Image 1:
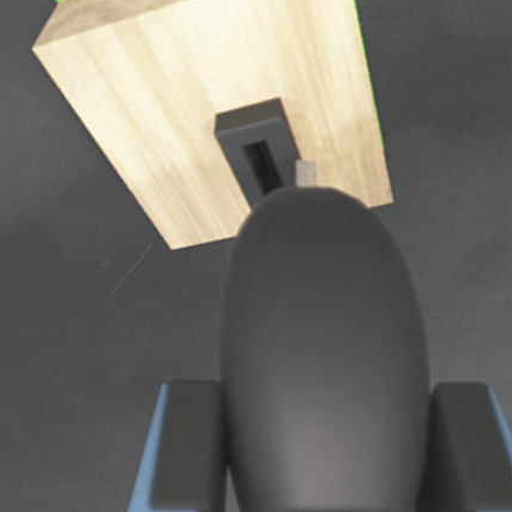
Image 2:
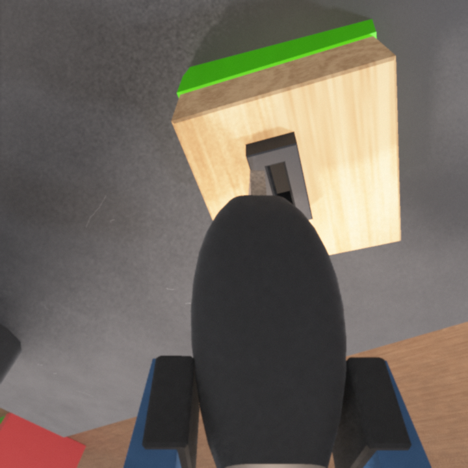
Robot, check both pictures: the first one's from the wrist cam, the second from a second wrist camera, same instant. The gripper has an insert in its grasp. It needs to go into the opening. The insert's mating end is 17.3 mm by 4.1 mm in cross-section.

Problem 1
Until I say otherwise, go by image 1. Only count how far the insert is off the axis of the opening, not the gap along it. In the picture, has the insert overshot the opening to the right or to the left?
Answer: It has overshot to the right.

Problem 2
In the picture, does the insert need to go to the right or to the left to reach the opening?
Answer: It needs to go to the left.

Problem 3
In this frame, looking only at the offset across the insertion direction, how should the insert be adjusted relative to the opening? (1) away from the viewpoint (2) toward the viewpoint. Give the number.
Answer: 2

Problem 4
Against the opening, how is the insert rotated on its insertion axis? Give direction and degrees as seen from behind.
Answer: Clockwise 18°

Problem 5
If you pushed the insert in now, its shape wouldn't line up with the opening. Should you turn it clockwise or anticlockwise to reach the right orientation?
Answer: Turn it anticlockwise.

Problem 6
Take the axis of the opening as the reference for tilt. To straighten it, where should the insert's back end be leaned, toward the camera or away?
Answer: It should be leaned away from the camera.
